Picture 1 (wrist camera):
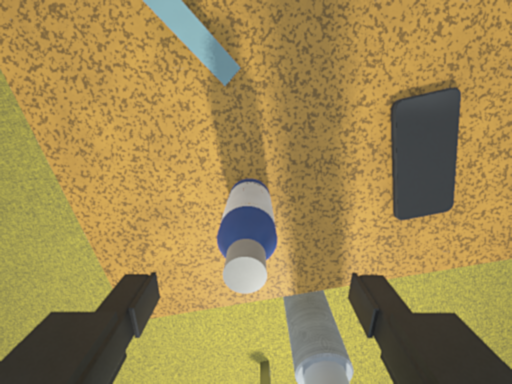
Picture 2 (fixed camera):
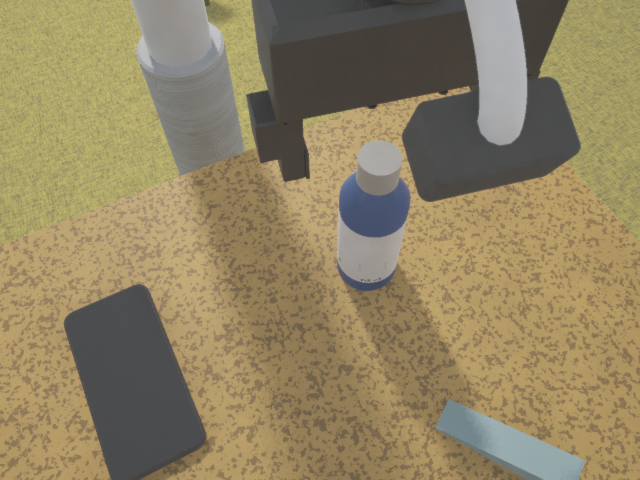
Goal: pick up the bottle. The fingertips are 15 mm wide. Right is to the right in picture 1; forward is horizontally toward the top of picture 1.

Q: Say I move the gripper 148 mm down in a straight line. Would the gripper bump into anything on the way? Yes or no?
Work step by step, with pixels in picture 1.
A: Path of the gripper's tip: [254, 284] to [254, 187]
Height above the table: 172 mm to 24 mm
After 85 mm, the body of the gripper hits the bottle at [254, 258].
Answer: Yes
